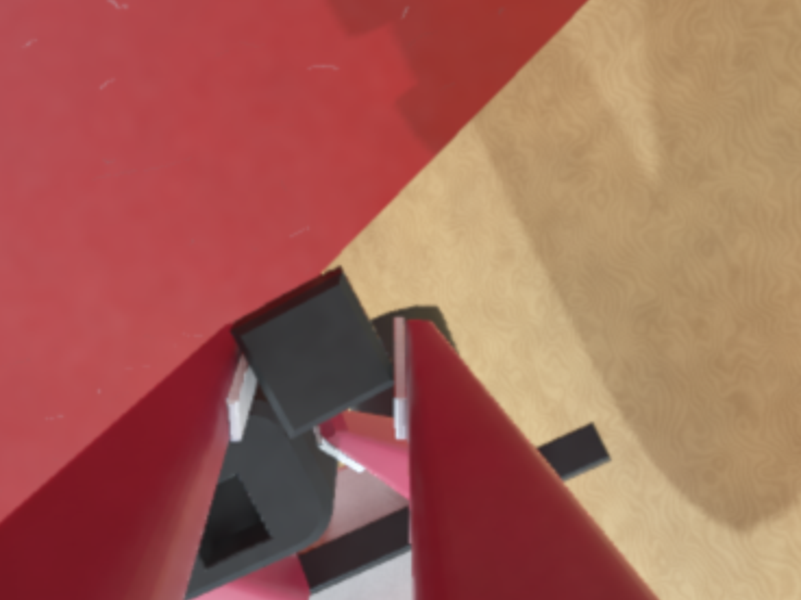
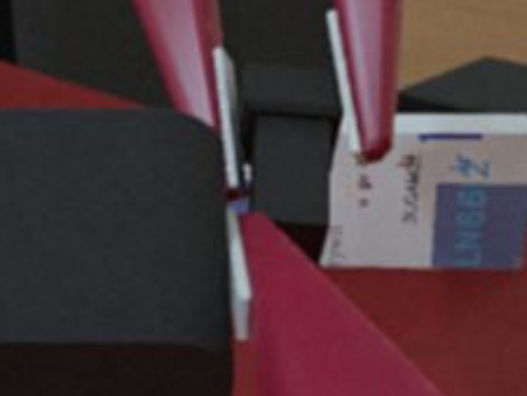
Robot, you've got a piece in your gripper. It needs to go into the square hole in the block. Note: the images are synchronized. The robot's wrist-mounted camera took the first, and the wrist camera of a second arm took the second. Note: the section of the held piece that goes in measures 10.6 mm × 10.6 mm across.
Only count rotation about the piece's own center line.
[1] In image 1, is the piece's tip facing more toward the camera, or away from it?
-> Away

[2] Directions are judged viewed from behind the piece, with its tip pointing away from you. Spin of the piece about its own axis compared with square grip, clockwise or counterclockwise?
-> Counterclockwise

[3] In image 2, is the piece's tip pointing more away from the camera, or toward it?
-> Toward

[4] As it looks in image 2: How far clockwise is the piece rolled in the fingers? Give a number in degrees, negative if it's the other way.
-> 27

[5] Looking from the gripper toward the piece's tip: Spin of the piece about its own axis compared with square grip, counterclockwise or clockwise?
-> Counterclockwise
